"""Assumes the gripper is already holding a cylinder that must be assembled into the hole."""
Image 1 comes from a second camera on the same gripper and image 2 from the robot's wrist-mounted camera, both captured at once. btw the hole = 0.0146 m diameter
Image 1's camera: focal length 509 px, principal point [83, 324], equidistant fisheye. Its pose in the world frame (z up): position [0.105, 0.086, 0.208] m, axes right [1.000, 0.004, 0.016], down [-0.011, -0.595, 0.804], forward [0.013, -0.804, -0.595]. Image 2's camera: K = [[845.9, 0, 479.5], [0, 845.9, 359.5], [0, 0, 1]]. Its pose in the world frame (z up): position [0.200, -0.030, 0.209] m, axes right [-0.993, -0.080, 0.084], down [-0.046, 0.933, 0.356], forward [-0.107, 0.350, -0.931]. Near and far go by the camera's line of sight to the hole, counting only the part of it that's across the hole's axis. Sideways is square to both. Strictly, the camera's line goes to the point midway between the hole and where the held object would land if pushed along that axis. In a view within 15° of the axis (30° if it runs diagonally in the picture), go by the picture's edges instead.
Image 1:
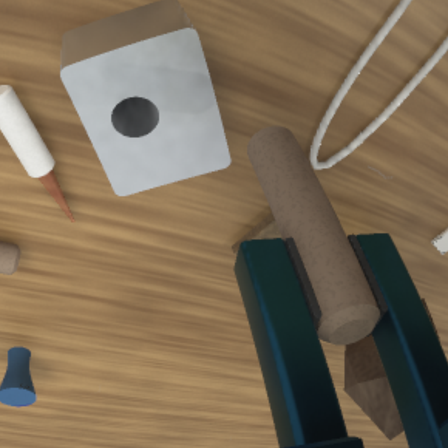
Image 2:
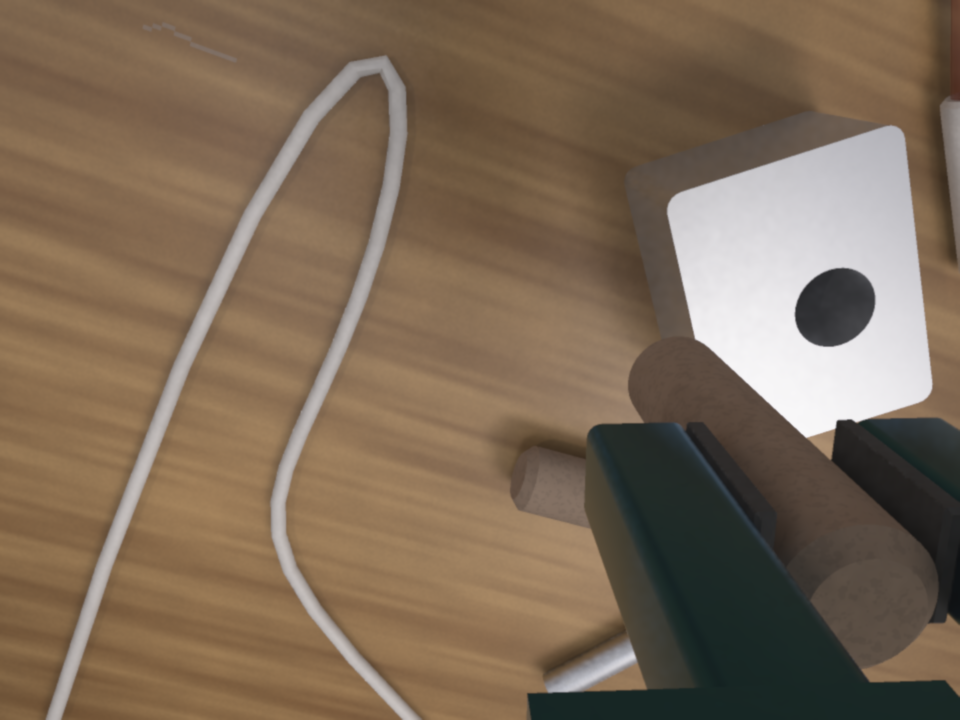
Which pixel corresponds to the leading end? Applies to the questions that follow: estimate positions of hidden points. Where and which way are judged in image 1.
[269, 142]
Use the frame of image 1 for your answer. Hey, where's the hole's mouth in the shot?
[135, 117]
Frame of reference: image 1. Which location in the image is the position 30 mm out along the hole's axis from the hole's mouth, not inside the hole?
[146, 176]
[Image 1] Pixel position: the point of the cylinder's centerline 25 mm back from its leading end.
[299, 205]
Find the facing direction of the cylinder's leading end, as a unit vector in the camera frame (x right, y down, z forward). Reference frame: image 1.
[-0.06, -0.84, 0.54]
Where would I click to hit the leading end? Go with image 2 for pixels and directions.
[671, 377]
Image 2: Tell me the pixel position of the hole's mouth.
[835, 308]
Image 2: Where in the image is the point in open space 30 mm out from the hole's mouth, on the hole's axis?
[935, 371]
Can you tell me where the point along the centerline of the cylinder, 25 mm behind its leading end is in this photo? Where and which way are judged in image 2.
[724, 442]
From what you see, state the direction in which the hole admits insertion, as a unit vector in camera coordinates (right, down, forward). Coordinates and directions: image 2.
[-0.08, -0.36, 0.93]
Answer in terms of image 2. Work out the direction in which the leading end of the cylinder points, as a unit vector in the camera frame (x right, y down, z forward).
[-0.04, -0.29, 0.95]
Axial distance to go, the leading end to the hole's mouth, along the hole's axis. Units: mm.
20.5 mm
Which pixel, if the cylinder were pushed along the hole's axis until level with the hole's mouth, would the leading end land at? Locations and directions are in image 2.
[636, 333]
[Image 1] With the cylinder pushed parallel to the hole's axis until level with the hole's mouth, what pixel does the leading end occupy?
[249, 105]
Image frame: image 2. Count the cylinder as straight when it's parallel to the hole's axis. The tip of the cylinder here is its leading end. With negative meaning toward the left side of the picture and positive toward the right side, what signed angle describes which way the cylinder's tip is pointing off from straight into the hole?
+2°
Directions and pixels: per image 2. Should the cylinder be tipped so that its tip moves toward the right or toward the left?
Its tip should move toward the left.
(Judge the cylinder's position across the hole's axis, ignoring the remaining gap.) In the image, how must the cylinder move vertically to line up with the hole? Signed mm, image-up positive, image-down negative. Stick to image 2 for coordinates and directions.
+3.7 mm
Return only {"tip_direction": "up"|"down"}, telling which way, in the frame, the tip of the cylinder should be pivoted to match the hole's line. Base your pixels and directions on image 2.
{"tip_direction": "up"}
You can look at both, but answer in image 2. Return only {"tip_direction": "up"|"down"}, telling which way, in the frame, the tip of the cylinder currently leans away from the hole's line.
{"tip_direction": "down"}
